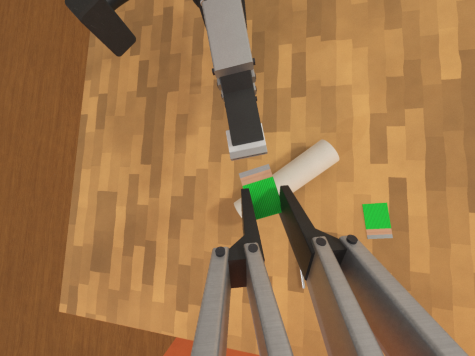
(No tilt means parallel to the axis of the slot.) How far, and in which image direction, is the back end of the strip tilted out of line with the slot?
7° to the right

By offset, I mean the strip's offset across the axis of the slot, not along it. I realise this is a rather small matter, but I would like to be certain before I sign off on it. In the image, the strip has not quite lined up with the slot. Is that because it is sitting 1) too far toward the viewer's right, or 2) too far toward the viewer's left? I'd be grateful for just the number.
1
